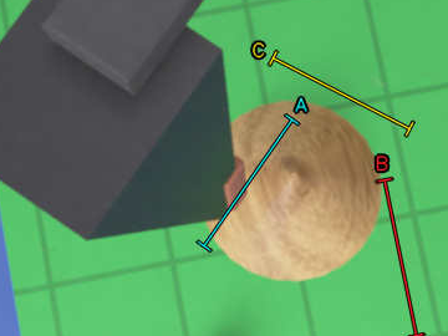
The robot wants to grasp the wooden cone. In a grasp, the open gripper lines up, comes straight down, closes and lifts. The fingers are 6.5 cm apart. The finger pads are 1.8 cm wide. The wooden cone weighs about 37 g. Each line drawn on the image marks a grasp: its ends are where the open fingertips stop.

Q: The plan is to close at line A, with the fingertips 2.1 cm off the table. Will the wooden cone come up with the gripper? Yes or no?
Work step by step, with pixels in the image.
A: Open fingertips: (204, 246) and (292, 119)
Way in: clear.
The fingers overlap it by 1.0 cm from their tips.
They meet a corner or a slope.
That's too steep for friction to hold.
Answer: No
